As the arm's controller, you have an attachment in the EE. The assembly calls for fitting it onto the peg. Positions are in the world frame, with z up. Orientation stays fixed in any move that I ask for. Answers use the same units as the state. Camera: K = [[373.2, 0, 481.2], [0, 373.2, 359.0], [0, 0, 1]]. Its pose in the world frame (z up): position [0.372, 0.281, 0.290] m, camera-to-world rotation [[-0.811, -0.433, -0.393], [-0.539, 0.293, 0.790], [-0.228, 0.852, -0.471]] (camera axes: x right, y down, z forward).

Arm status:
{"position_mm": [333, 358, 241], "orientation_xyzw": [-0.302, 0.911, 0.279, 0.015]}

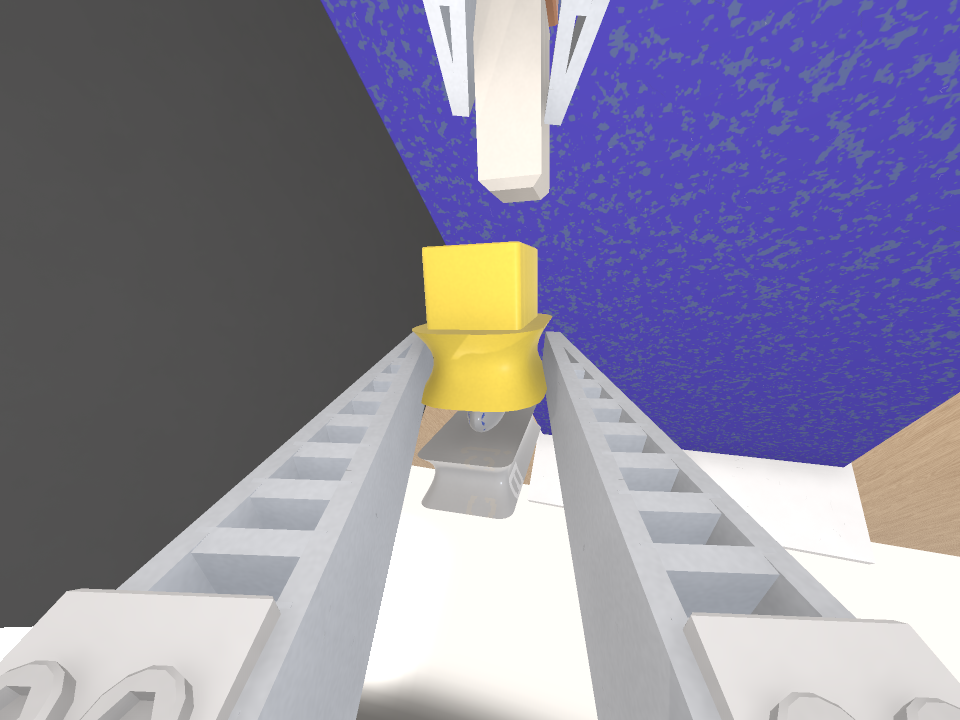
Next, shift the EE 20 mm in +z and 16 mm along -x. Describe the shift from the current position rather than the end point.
[-16, 0, 20]

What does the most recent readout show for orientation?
[-0.302, 0.911, 0.279, 0.015]

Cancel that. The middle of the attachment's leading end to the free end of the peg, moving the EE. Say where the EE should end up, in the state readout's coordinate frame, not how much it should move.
[332, 350, 228]
